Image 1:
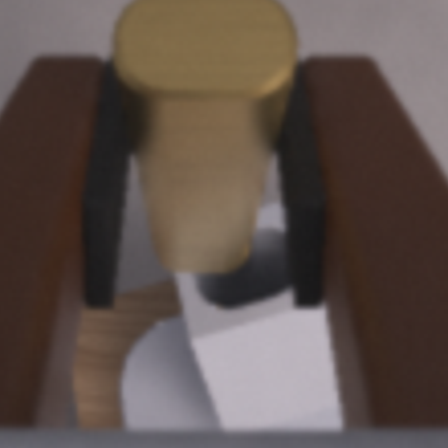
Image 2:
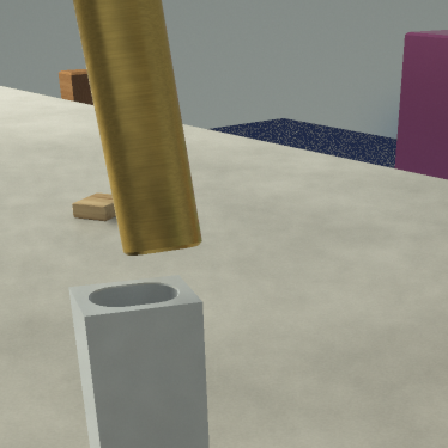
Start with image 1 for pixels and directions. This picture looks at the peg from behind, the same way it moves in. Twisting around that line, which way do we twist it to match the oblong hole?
Counterclockwise.
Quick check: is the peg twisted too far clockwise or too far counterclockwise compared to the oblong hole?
clockwise
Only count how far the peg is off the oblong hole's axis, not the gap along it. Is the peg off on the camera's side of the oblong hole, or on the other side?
the other side
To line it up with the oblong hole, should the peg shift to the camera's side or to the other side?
the camera's side
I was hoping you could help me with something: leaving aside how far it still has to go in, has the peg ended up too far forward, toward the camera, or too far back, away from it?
back
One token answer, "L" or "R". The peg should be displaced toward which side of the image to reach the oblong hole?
R
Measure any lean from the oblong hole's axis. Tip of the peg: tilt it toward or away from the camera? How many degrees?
Toward, 14°
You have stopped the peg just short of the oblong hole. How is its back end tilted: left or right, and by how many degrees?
Right, 4°
